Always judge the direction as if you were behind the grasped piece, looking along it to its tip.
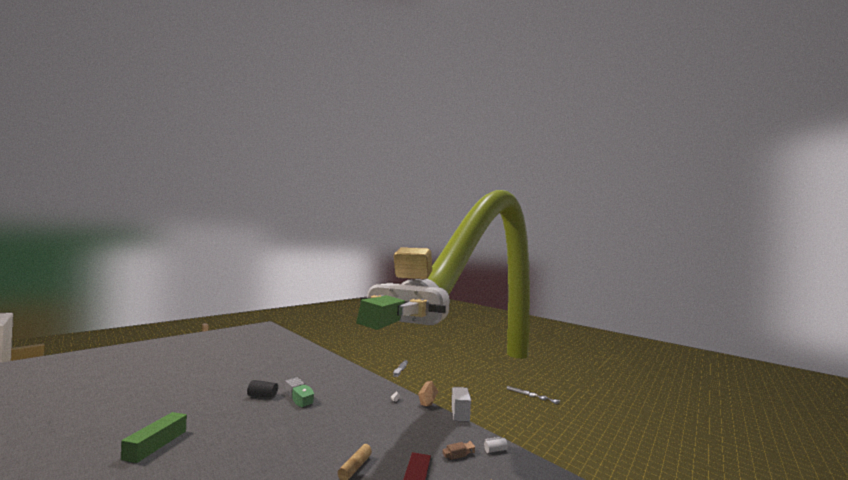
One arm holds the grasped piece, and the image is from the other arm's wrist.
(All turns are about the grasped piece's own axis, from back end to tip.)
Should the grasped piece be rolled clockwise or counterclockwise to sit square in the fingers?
clockwise
